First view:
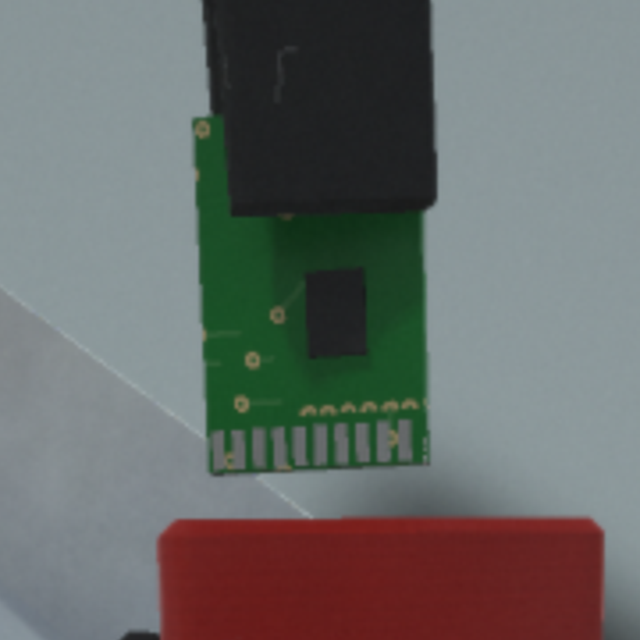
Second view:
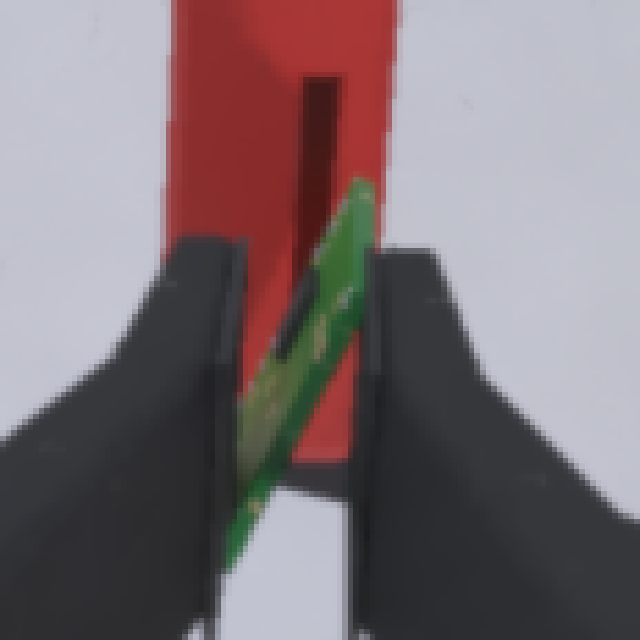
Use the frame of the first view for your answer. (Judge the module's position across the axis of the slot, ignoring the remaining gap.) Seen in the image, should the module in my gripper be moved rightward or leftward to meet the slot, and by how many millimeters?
Rightward, 5.2 mm

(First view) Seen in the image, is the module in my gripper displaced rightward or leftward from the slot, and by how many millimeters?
Leftward, 5.2 mm

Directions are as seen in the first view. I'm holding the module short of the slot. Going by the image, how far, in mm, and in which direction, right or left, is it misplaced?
5.2 mm, left
